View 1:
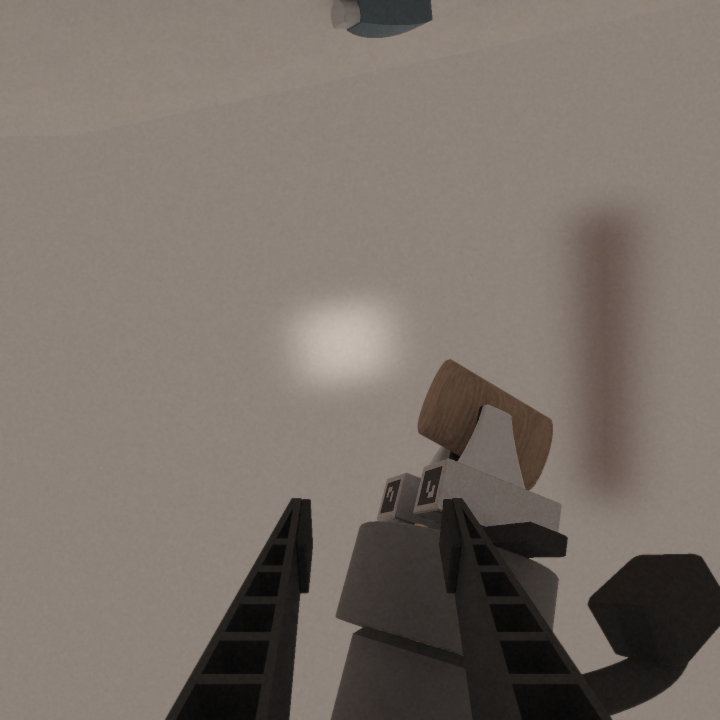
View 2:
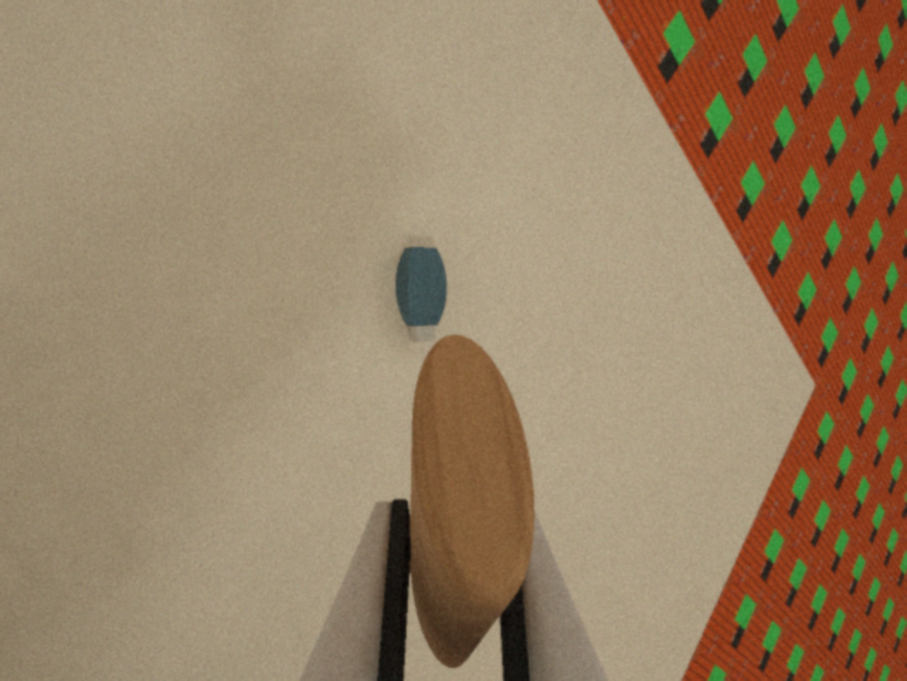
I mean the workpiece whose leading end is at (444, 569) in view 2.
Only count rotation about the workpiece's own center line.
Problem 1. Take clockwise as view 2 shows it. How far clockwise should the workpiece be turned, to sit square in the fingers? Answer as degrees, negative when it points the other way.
6.7
